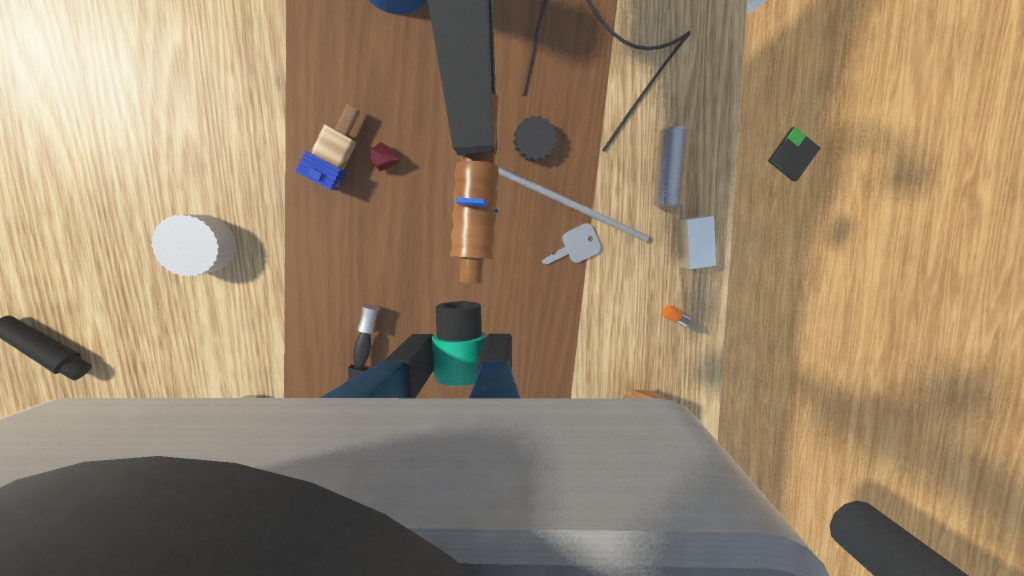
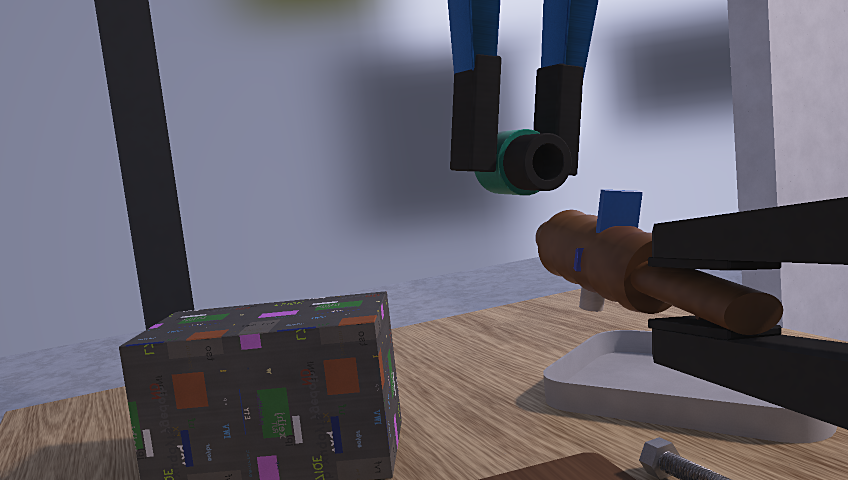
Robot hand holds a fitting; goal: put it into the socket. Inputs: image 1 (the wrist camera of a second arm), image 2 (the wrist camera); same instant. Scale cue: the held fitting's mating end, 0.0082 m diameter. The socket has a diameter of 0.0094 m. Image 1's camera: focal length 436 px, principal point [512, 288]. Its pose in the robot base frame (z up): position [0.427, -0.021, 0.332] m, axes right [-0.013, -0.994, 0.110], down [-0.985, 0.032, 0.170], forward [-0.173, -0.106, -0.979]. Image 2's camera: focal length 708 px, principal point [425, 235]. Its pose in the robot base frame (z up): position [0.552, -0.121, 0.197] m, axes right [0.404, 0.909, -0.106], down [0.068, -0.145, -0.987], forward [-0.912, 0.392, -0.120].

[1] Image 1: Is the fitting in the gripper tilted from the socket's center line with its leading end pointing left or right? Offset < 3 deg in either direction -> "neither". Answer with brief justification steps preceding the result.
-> Leading end at [470, 282]
30 mm back along its center line: [475, 200]
If it were straight, that would be at [468, 200]
The difference has a component of 7.3 px right
At about 2.77 px/mm, that's 7.3 / 2.77 = 2.6 mm
Its back end leans asin(2.6 / 30) = 5° that way, so its leading end points left
So: Left
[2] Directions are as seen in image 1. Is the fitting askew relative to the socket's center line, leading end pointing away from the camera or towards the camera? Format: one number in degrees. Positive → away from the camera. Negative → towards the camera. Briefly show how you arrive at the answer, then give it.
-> If it were straight, the fitting would be seen about 82° from end-on
It's seen about 87° from end-on
Its back end leans 87 - 82 = 5° away from the camera, so its leading end points towards the camera
So: -5
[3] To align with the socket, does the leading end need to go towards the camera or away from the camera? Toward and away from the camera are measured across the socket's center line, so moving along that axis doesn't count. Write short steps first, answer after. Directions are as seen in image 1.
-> Image 1: leading end at [470, 282], socket at [458, 305]
Image 2: leading end at [549, 236], socket at [548, 162]
Let g be the gap along the axis, d the offset away from image 1's camera, and s the offset to the right in image 1
s ≈ 4.6 mm
In image 1 it looks 8.1 mm out along the axis: 0.98 g + 0.19 d = 8.1
In image 2 it looks 18.6 mm across the axis (down is positive): 1.0 d + 0.09 s = 18.6
Solving: g = 4.7 mm, d = 18.2 mm
So: Towards
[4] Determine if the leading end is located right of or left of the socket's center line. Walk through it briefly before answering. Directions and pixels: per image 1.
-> Leading end at [470, 282], socket at [458, 305]
Gap along the axis ≈ 4.7 mm
Pushed straight in, it lands at [471, 295]
Its miss has a component of 13.1 px right
Scale that way ≈ 2.87 px/mm
Offset = 13.1 / 2.87 = 4.6 mm
So: Right
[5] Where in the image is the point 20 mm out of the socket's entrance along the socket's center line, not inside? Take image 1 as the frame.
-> [456, 244]
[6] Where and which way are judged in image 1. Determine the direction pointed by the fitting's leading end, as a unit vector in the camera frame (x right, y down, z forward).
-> [-0.06, 1.00, 0.06]
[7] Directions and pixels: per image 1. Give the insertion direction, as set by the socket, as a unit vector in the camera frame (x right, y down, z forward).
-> [0.02, 0.99, 0.15]
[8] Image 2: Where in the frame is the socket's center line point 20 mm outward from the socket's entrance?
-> [597, 161]
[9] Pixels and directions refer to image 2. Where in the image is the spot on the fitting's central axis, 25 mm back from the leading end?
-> [605, 257]
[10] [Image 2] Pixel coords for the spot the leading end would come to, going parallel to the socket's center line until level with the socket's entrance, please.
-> [538, 234]
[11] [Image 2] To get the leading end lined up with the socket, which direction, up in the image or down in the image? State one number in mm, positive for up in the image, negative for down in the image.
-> 18.7
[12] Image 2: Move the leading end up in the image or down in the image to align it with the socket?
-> Up
